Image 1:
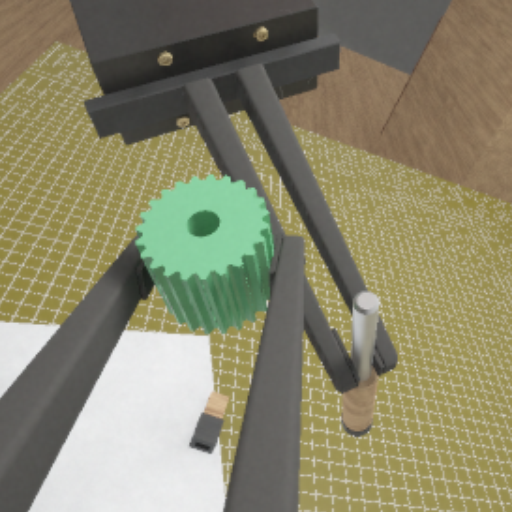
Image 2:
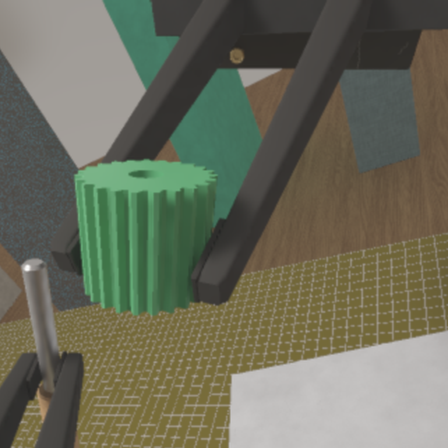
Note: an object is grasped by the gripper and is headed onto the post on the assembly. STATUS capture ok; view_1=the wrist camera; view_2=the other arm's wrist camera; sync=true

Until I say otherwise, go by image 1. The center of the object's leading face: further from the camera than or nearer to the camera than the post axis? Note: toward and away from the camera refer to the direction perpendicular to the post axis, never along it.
further

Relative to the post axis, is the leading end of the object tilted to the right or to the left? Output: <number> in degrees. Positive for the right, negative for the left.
0

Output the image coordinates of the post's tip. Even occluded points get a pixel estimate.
(366, 300)

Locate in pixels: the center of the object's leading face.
(222, 282)

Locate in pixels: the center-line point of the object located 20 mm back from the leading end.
(204, 227)

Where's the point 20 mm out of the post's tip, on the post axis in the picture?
(370, 249)

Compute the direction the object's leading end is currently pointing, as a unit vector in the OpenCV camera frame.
[-0.02, 0.63, 0.78]

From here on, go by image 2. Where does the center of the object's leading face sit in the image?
(145, 284)

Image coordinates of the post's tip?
(33, 262)

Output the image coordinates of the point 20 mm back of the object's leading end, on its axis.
(145, 182)

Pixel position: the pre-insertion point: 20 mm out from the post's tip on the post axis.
(19, 174)

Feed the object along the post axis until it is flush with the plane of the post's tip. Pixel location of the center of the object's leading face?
(145, 295)

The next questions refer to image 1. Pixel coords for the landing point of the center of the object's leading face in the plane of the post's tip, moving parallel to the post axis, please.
(223, 287)
